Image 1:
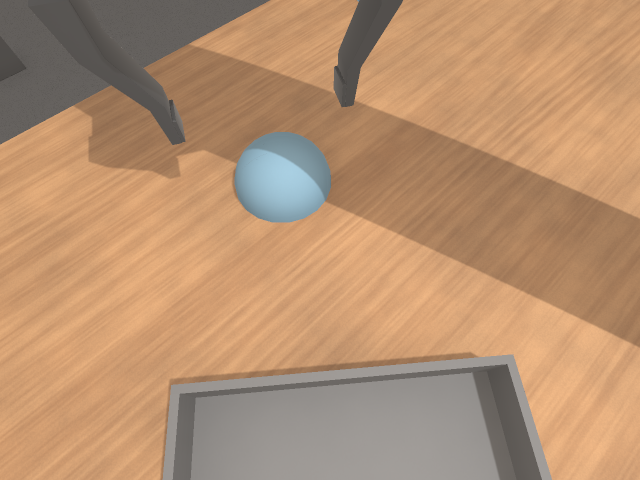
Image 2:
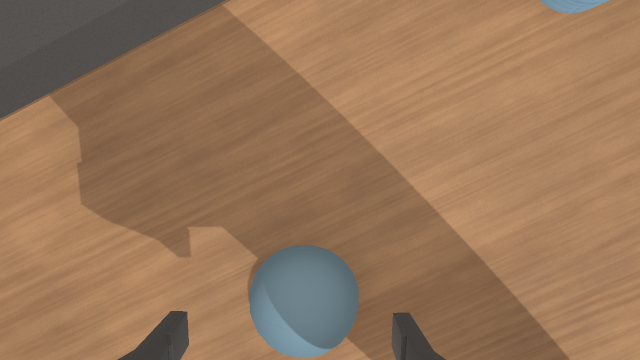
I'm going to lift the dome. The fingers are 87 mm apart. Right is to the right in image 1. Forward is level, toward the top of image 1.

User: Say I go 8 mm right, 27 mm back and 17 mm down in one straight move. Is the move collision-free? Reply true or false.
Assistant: true
